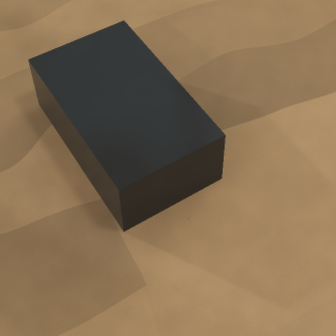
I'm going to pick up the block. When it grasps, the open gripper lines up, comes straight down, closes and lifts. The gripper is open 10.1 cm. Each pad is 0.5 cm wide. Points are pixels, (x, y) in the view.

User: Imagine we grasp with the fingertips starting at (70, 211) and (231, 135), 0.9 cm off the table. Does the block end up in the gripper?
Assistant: Yes
